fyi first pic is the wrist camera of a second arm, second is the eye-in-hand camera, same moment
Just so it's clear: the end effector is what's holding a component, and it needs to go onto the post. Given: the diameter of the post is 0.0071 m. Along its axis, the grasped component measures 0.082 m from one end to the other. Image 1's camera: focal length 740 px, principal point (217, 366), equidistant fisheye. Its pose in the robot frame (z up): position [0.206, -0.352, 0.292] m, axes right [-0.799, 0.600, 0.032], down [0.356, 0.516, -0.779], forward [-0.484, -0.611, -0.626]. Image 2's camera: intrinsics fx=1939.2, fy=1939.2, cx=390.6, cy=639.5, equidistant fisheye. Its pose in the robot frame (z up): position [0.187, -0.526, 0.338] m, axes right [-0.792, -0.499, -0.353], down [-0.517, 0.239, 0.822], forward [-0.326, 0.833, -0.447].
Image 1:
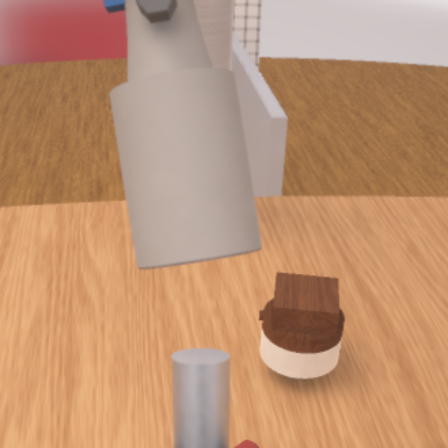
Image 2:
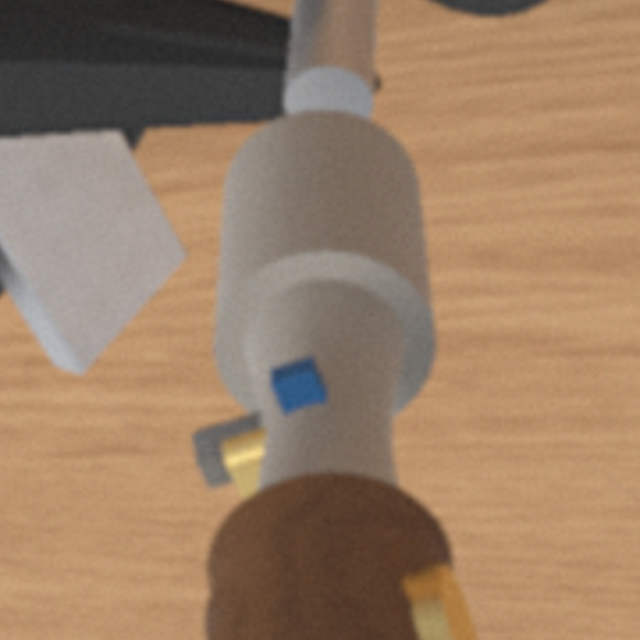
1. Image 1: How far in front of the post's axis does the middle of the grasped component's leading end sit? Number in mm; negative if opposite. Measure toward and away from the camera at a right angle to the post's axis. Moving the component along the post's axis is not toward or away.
0.0
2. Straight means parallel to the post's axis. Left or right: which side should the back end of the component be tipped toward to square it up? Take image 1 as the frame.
Right
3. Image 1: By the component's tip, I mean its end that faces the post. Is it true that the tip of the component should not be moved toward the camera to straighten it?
Yes
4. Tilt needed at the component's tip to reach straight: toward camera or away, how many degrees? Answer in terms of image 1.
Away, 7°
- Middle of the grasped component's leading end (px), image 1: (200, 259)
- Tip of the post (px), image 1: (200, 356)
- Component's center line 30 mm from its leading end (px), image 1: (160, 13)
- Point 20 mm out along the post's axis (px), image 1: (199, 189)
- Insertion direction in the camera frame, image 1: [0.00, 0.95, 0.30]
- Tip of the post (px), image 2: (328, 102)
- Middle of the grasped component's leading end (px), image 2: (322, 195)
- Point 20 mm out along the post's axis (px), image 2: (316, 266)
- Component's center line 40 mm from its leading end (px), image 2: (329, 525)
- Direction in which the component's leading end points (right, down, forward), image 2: [-0.04, -0.67, 0.74]
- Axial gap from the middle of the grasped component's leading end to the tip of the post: 11.8 mm
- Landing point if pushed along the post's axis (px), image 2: (328, 102)
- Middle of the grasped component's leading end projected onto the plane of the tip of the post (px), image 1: (200, 356)
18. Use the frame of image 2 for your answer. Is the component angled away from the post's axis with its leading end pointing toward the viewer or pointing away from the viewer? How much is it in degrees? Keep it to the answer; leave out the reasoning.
Away, 11°
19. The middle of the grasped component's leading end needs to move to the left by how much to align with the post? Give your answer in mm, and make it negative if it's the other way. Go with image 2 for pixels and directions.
0.0
